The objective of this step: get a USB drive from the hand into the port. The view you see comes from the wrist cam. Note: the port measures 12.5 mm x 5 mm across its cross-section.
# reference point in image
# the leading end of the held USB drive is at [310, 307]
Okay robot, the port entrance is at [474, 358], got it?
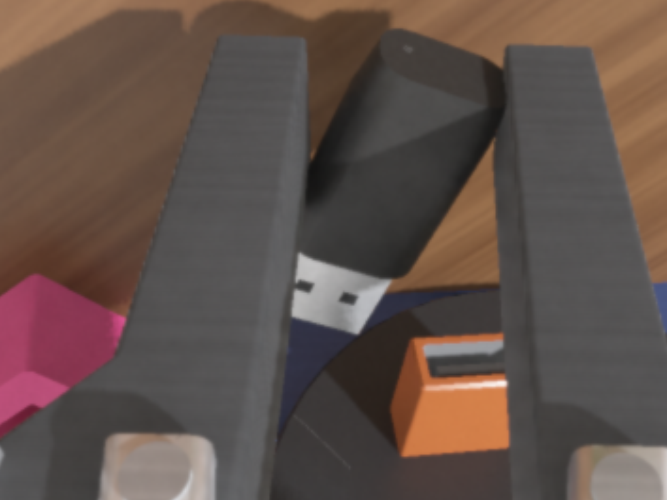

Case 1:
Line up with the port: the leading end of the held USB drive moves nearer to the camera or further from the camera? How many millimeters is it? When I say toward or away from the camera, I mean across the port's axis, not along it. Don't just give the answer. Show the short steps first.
Tip at [310, 307], port at [474, 358]
Gap along the axis ≈ 9.5 mm
Pushed straight in, it lands at [301, 355]
Its miss has a component of 44.4 px nearer to the camera
Scale that way ≈ 6.69 px/mm
Offset = 44.4 / 6.69 = 6.6 mm
Final answer: further, 6.6 mm
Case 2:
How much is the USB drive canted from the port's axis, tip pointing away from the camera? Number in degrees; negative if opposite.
-4
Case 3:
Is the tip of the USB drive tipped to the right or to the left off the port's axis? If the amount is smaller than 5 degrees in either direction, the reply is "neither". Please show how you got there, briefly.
Tip at [310, 307]
30 mm back along its center line: [412, 127]
If it were straight, that would be at [346, 118]
The difference has a component of 65.0 px to the right
At about 10.07 px/mm, that's 65.0 / 10.07 = 6.5 mm
Its tail end leans asin(6.5 / 30) = 13° that way, so its tip points to the left
Final answer: left
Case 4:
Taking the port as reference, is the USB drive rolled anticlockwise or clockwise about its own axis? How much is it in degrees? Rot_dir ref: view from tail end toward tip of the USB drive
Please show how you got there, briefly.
Across its tip, its midline runs from [261, 293] to [358, 320]
Matched to the port, that would run from [261, 302] to [358, 312]
So it's rolled about 12° clockwise
Final answer: clockwise, 12 degrees
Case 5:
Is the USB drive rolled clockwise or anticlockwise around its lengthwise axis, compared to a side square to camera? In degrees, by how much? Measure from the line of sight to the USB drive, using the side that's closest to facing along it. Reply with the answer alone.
anticlockwise, 19 degrees
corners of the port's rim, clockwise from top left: [422, 344], [515, 339], [525, 372], [430, 378]
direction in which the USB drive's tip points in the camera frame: [-0.40, 0.71, 0.58]
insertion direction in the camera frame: [-0.18, 0.74, 0.64]
